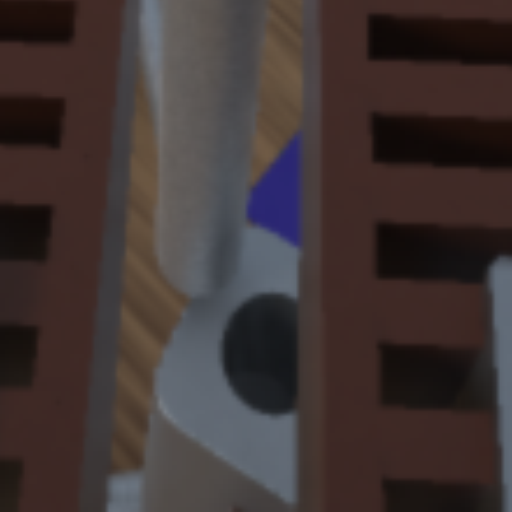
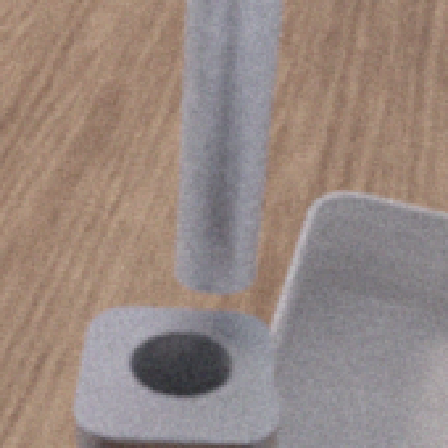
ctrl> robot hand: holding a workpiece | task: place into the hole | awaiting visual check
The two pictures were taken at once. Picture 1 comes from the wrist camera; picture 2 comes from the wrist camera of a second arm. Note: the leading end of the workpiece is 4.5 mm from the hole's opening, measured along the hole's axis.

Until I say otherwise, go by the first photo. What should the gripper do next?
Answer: Swing the workpiece's back end 2° right, pivoting on its tip. Shift the workpiece 10.4 mm right and 6.4 mm towards the camera. Then guide it straight in.
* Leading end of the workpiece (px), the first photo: (199, 247)
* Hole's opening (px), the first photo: (273, 352)
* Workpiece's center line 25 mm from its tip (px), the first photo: (205, 153)
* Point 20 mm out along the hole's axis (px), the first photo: (290, 292)
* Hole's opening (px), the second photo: (181, 363)
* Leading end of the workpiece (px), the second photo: (215, 272)
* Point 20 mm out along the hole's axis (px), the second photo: (187, 206)
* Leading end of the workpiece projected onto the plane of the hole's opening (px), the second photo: (213, 303)
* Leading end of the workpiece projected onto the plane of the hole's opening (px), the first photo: (197, 261)
